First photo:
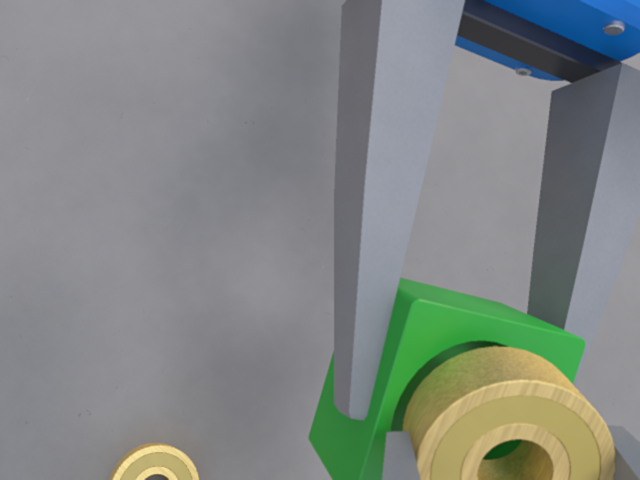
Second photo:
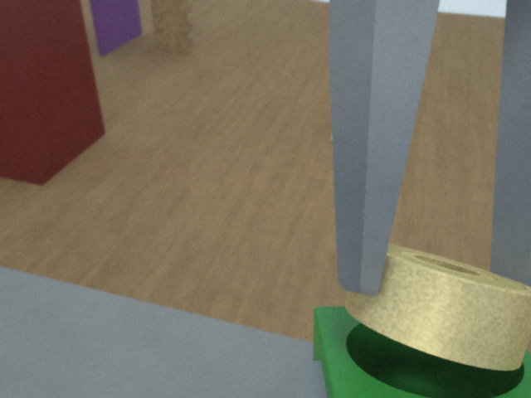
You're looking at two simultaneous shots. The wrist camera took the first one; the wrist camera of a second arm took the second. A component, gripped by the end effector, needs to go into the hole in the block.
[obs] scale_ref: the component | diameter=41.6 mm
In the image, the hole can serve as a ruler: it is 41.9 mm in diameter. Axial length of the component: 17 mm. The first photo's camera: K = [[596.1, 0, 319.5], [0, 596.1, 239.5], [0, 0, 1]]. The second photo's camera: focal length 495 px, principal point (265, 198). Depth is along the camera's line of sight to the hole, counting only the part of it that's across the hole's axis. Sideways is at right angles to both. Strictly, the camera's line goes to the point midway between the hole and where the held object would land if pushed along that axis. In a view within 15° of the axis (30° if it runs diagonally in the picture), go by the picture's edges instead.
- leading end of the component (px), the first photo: (491, 429)
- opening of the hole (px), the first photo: (469, 423)
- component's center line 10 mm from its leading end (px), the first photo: (505, 454)
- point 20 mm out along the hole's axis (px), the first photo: (520, 466)
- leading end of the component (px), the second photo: (428, 330)
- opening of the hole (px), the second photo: (430, 350)
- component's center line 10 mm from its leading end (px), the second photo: (439, 291)
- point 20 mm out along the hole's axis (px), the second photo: (436, 274)
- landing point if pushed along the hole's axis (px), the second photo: (426, 353)
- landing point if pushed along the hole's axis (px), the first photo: (477, 418)
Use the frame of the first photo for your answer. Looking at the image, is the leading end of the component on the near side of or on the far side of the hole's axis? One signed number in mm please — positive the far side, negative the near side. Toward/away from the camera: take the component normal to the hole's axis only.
+1
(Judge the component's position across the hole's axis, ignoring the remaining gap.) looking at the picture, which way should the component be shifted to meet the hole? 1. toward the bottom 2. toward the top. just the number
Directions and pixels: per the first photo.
1
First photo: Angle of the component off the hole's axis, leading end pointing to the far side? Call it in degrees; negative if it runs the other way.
+9.9
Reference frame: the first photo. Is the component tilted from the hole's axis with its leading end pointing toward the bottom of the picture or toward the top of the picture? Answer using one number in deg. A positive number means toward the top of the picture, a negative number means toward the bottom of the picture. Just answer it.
+13.8
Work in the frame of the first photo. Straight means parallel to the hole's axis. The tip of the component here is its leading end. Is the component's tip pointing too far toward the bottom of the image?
No
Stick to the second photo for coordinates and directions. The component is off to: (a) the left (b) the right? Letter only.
a
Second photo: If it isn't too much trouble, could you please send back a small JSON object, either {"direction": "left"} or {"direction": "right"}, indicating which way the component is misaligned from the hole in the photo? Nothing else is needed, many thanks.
{"direction": "left"}
